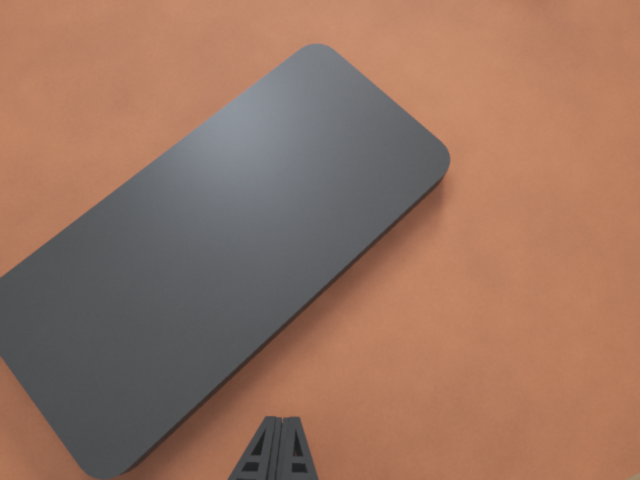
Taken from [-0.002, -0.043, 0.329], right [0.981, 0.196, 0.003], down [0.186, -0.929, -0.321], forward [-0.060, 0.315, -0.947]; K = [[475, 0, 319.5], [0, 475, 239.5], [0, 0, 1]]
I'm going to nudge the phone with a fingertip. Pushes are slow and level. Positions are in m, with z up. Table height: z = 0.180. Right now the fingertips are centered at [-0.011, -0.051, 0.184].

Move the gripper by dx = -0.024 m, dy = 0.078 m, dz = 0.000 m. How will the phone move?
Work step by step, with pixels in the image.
The push goes from [282, 425] to [264, 167].
In the image, it goes mostly up.
The center of mass is at [228, 232].
The push's line passes right of the center of mass.
Pushing up, right of the center of mass, turns it counterclockwise.
Answer: It slides, and turns counterclockwise by about 20° (seen from above).
